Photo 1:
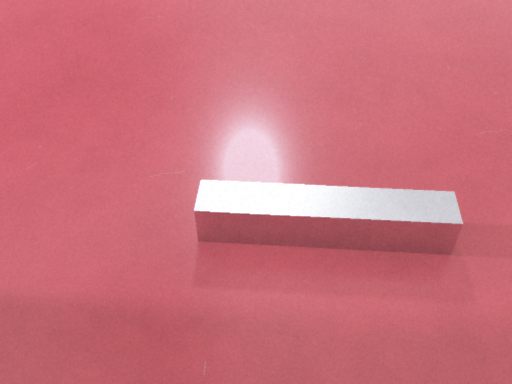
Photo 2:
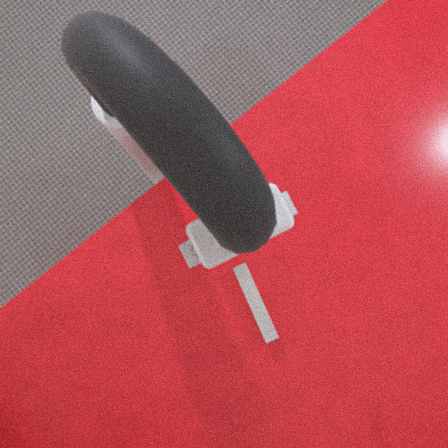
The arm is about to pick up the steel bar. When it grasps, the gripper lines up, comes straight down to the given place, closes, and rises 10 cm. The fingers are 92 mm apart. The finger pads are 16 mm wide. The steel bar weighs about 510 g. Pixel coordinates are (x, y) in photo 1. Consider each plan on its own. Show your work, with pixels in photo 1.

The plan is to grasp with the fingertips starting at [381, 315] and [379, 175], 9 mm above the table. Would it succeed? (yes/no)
Way in: clear.
The fingers overlap it by 14 mm from their tips.
Width at the pads: 22 mm
Once gripped, the pads press on it head-on.
Weight: about 510 g
Center of mass: [324, 216], 29 mm horizontally from the middle of where it's gripped
The pads can hold that.
Answer: yes

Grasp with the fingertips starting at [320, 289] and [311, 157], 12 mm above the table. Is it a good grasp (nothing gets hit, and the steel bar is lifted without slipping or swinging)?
Way in: clear.
The fingers overlap it by 11 mm from their tips.
Width at the pads: 22 mm
Once gripped, the pads press on it head-on.
Weight: about 510 g
Center of mass: [324, 216], 4 mm horizontally from the middle of where it's gripped
The pads can hold that.
Answer: Yes

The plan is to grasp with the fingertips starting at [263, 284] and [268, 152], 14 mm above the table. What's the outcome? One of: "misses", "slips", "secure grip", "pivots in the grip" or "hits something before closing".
Way in: clear.
The fingers overlap it by 9 mm from their tips.
Width at the pads: 22 mm
Once gripped, the pads press on it head-on.
Weight: about 510 g
Center of mass: [324, 216], 30 mm horizontally from the middle of where it's gripped
The pads can hold that.
Answer: secure grip

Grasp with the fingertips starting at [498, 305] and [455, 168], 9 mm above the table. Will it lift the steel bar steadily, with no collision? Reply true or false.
Way in: clear.
Between the pads: nothing. They close 3 mm to the side of it.
Answer: false

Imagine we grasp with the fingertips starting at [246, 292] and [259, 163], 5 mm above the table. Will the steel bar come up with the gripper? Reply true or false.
Way in: clear.
The fingers overlap it by 18 mm from their tips.
Width at the pads: 22 mm
Once gripped, the pads press on it head-on.
Weight: about 510 g
Center of mass: [324, 216], 36 mm horizontally from the middle of where it's gripped
The pads can hold that.
Answer: true
